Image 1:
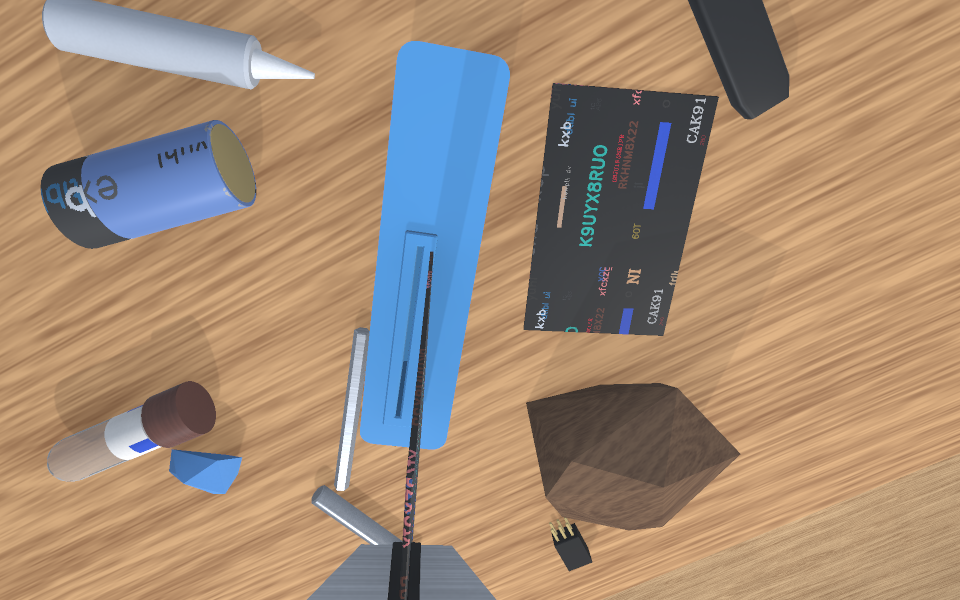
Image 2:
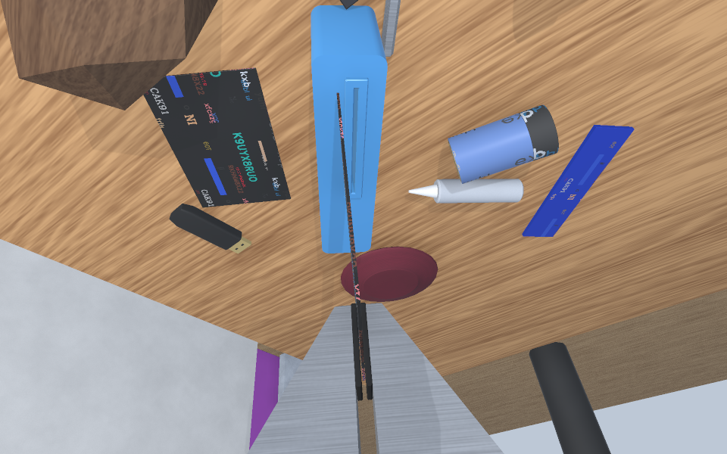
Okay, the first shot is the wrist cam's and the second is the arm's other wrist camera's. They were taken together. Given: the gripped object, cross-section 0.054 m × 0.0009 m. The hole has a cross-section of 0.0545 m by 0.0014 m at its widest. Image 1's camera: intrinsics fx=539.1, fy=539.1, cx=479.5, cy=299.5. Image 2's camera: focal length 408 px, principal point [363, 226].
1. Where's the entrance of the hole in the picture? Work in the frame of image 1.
[408, 337]
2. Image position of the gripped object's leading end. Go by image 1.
[425, 342]
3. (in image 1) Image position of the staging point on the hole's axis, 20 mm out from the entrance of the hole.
[402, 374]
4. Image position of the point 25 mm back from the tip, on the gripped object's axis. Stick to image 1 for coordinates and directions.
[421, 389]
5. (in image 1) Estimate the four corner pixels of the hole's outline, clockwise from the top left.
[416, 249], [422, 250], [400, 414], [395, 414]
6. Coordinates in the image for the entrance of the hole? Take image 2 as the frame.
[354, 147]
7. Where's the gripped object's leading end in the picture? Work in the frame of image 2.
[342, 150]
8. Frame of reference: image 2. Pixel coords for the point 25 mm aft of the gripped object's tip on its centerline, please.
[346, 193]
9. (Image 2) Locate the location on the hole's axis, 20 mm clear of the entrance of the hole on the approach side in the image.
[358, 180]
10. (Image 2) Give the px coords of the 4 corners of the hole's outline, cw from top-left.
[354, 91], [358, 91], [354, 191], [351, 192]
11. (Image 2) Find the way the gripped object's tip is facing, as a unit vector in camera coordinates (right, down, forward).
[-0.10, -0.77, 0.63]
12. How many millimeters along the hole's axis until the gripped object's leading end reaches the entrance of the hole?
1 mm
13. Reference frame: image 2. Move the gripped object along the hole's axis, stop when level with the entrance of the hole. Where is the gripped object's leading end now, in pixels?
[342, 147]
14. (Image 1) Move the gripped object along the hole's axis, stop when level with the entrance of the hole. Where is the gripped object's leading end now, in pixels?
[426, 339]
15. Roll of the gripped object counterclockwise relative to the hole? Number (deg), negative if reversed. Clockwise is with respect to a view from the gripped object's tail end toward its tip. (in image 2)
+4
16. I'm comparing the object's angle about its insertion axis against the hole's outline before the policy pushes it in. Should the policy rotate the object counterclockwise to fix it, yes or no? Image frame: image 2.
No.
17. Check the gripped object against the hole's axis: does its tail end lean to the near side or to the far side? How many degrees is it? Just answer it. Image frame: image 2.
0 deg
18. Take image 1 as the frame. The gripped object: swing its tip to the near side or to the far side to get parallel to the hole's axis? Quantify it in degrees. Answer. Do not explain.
0 deg
